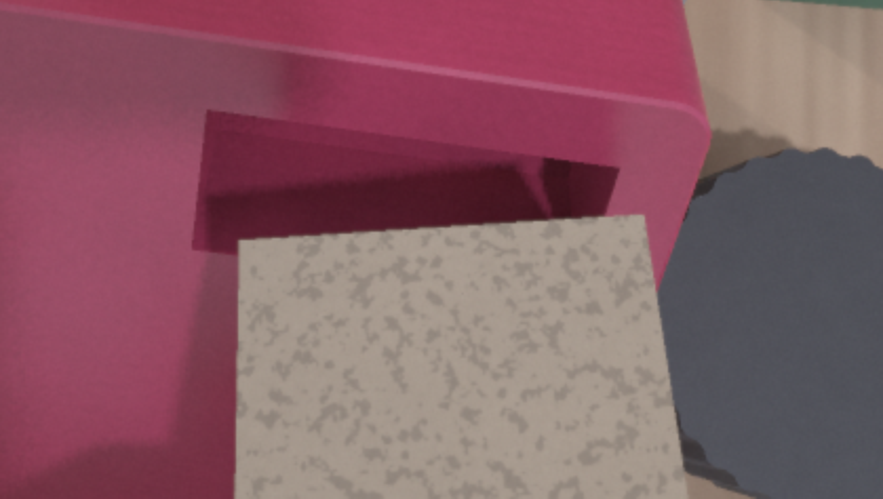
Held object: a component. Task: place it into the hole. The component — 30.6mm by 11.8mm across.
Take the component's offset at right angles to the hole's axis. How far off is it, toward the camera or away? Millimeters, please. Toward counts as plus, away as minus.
+4 mm
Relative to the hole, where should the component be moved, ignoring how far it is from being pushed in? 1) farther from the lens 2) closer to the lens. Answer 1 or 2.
1
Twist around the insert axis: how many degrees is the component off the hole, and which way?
10.8°, counterclockwise
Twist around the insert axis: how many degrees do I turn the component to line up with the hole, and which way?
10.8°, clockwise
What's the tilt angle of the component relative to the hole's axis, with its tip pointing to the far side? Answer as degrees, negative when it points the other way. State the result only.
-21.1
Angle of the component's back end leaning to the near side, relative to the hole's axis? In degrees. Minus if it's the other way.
-21.1
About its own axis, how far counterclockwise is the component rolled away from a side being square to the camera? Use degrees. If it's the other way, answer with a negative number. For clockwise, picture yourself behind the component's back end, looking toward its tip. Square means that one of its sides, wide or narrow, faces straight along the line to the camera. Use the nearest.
-1.3
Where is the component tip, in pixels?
(443, 260)
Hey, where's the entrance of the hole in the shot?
(401, 209)
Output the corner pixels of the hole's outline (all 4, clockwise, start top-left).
(206, 109), (620, 167), (578, 300), (191, 249)
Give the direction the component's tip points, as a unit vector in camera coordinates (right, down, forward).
[-0.08, -0.82, 0.57]
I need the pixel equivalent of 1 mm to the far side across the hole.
8.7
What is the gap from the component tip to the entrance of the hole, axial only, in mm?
10
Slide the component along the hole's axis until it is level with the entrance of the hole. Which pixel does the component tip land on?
(445, 179)
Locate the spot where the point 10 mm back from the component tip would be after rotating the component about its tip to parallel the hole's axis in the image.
(442, 357)
